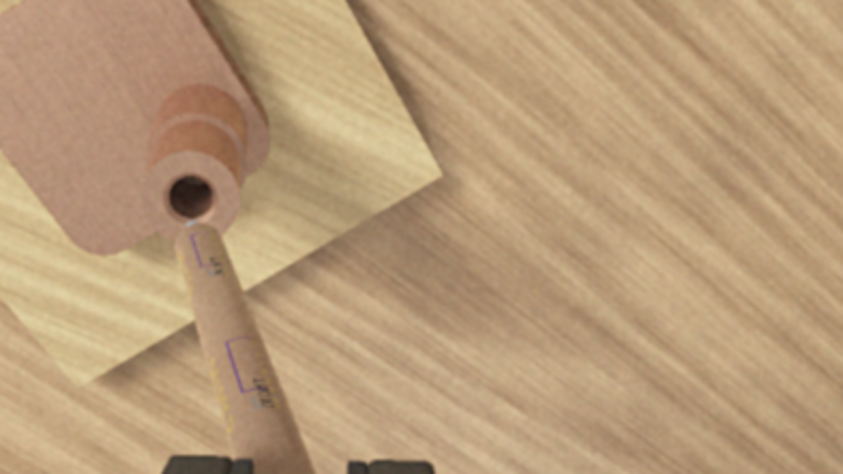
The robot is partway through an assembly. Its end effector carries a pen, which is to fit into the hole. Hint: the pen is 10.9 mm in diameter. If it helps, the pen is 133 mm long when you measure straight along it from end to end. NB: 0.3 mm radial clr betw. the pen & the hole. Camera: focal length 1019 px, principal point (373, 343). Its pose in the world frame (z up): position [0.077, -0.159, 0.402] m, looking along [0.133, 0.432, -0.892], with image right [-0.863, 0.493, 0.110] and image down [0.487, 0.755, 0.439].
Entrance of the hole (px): (190, 199)
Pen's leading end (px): (191, 221)
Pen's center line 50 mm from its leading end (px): (220, 306)
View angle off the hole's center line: 18 degrees
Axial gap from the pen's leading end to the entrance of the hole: 15 mm
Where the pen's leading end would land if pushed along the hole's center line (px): (194, 202)
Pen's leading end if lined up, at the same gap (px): (187, 218)

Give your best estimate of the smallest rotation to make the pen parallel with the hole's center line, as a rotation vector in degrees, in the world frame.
[5, 8, 0]

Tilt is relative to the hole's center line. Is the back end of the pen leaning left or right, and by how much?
Right, 9°

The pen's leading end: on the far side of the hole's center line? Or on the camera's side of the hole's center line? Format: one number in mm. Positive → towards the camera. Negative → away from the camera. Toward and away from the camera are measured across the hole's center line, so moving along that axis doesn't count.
-1

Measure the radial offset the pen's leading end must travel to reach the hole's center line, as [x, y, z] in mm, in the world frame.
[0.2, -1.2, 0.0]

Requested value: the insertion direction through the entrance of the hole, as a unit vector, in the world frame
[0.00, 0.00, -1.00]
